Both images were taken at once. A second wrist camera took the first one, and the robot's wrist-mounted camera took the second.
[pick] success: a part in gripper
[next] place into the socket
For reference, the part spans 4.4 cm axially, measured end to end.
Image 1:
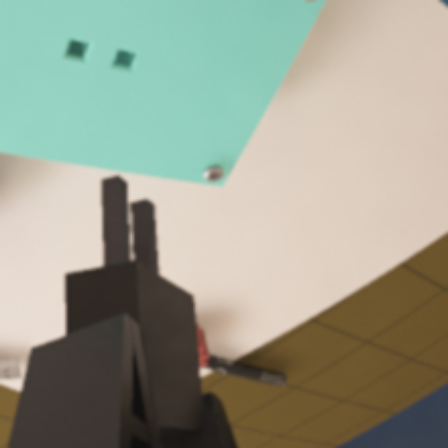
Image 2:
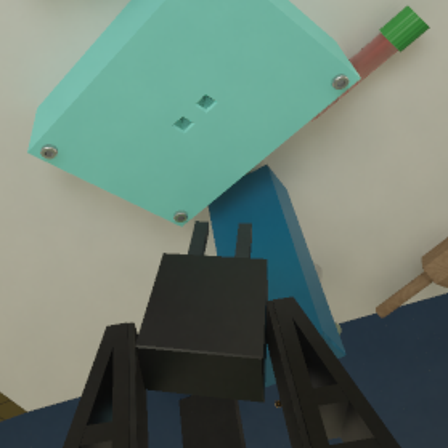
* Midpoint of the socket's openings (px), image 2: [194, 114]
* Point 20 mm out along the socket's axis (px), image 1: [110, 108]
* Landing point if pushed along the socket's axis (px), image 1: [104, 45]
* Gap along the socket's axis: 48 mm
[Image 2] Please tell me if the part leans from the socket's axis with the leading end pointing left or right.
Right
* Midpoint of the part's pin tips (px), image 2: [223, 227]
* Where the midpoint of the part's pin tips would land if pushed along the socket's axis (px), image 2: [201, 117]
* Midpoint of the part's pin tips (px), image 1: [129, 192]
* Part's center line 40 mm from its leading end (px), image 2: [202, 356]
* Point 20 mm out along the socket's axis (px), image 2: [202, 153]
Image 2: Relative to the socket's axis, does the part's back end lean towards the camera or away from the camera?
Towards
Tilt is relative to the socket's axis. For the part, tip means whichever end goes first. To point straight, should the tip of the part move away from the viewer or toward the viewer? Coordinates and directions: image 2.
toward
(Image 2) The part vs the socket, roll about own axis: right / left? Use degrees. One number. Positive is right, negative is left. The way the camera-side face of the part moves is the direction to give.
43
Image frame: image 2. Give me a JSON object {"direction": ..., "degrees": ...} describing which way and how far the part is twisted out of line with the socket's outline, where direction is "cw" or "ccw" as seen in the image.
{"direction": "cw", "degrees": 43}
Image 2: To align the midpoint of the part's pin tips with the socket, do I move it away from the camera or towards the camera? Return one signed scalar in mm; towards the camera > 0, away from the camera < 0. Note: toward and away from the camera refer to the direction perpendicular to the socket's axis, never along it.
2
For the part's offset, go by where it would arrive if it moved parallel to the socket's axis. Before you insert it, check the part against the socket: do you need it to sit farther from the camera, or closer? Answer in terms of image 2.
Closer
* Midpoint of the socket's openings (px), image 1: [101, 55]
